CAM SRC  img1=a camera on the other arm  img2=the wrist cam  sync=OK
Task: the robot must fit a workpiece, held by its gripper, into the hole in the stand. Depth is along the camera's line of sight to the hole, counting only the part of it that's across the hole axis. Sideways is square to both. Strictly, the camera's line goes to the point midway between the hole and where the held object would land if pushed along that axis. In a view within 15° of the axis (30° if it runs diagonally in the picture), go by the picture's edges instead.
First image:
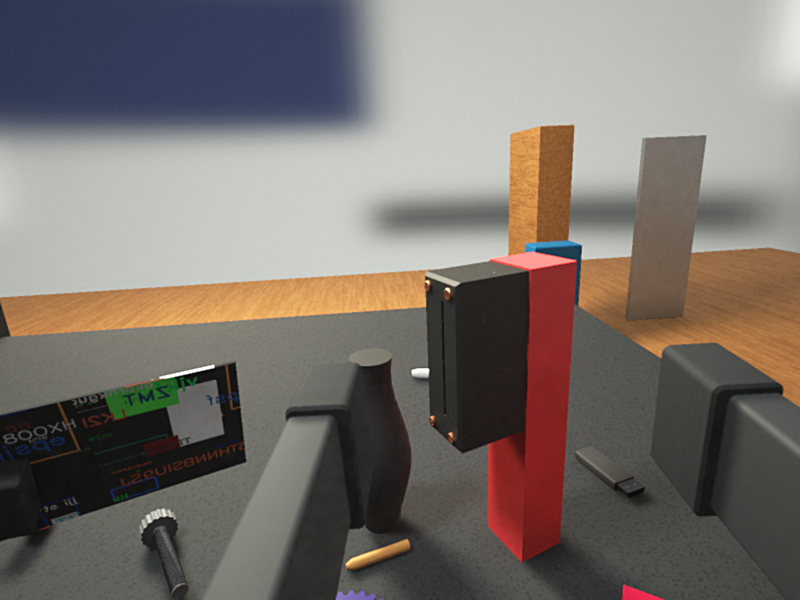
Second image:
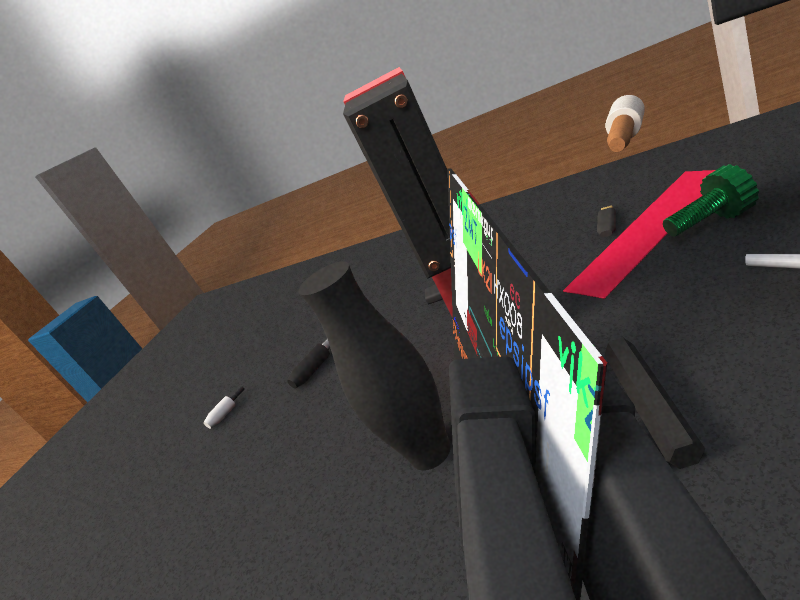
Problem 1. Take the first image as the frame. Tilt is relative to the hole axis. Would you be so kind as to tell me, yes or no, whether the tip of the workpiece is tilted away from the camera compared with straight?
Yes

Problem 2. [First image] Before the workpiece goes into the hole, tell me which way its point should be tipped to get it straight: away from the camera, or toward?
Toward
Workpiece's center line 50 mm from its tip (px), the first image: [75, 462]
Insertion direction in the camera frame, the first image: [0.89, -0.17, 0.43]

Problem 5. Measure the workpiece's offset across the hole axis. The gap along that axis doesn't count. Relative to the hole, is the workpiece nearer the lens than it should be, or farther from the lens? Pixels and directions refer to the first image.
Farther

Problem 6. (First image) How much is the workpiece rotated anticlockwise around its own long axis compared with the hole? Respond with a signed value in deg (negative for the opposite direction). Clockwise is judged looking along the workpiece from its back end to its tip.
-22
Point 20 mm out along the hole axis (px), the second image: [426, 196]
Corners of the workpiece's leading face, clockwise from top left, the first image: [235, 363], [236, 365], [246, 460], [245, 458]

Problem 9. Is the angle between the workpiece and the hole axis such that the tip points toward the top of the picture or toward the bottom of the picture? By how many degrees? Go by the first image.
Up, 1 degree
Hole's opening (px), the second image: [421, 183]
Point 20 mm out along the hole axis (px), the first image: [403, 371]
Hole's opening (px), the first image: [443, 360]
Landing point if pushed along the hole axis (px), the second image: [421, 186]
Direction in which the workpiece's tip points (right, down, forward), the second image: [-0.09, -0.43, 0.90]
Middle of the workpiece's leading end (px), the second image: [452, 271]
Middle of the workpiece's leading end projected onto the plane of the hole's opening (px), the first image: [443, 362]
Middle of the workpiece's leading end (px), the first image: [241, 416]
